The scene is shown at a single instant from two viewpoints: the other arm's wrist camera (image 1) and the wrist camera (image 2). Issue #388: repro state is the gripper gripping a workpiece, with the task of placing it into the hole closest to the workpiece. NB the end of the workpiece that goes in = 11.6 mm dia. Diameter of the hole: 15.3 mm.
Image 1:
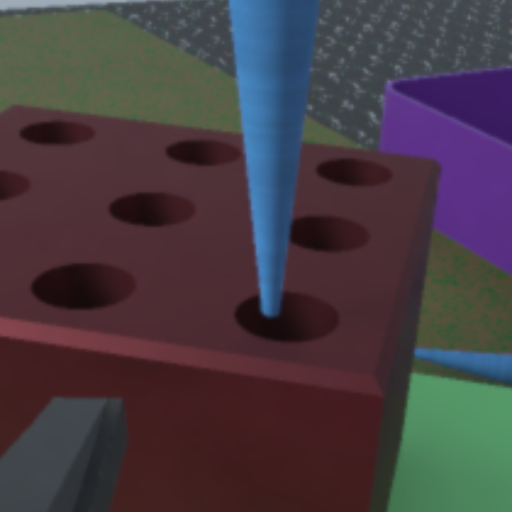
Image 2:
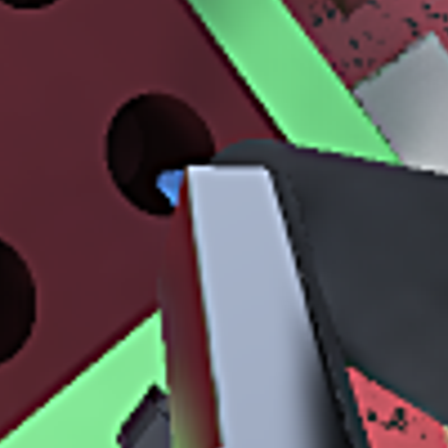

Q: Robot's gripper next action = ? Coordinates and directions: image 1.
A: Move the workpiece 2 mm right and 2 mm away from the camera. Then push it straight in.
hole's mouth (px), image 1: (287, 315)
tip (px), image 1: (271, 311)
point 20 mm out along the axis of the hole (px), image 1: (293, 182)
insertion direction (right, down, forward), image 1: [-0.07, 0.80, 0.59]
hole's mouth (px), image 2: (160, 154)
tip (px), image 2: (166, 182)
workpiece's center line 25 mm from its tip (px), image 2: (214, 201)
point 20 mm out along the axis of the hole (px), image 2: (199, 162)
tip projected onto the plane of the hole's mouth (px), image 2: (163, 181)
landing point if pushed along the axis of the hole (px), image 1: (270, 323)
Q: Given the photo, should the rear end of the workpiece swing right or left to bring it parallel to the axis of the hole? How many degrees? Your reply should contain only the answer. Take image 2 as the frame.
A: 1° right
